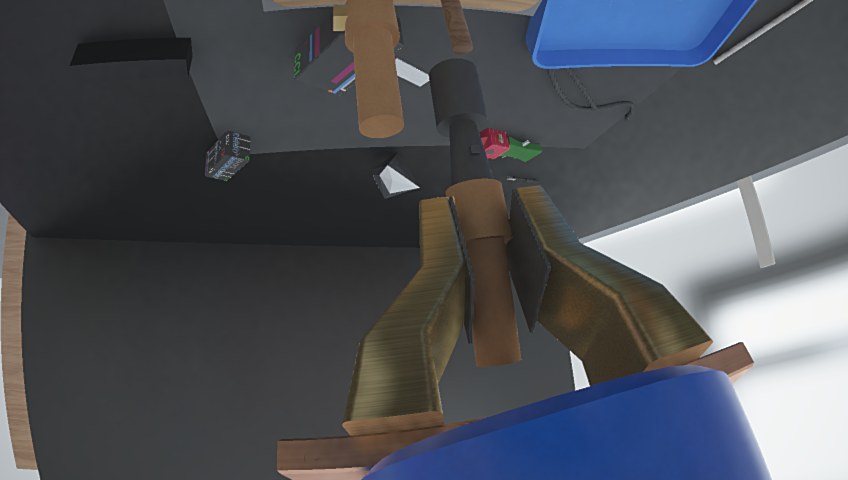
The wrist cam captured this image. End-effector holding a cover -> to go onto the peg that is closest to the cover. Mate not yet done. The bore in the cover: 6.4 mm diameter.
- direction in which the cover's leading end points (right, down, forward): [-0.12, -0.97, 0.21]

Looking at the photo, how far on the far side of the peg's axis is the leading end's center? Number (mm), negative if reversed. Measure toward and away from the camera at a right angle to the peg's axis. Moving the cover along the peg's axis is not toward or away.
4.0

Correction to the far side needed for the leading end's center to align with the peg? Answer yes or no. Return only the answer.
no
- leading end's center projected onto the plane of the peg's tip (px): (449, 59)
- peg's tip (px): (463, 48)
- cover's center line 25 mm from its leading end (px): (466, 148)
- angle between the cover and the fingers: 32°
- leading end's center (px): (452, 72)

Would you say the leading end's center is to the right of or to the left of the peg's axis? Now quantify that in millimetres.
4.5 mm left

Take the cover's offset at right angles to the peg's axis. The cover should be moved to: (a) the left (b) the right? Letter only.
b
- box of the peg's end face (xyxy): [452, 41, 473, 54]
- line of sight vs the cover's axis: 55°

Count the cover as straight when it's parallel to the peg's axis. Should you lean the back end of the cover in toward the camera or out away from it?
toward

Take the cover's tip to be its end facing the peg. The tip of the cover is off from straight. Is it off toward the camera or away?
toward

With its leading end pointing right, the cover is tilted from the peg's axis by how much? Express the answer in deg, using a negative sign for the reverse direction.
2
